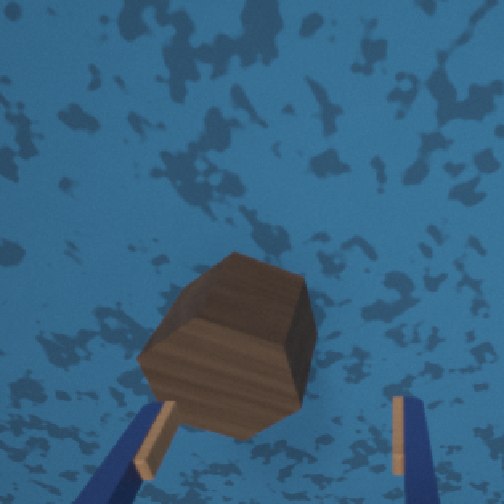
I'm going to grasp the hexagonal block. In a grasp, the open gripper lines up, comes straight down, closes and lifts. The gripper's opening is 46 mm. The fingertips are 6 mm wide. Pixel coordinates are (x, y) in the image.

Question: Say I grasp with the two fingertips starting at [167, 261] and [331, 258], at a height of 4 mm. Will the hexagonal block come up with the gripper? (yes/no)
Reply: no
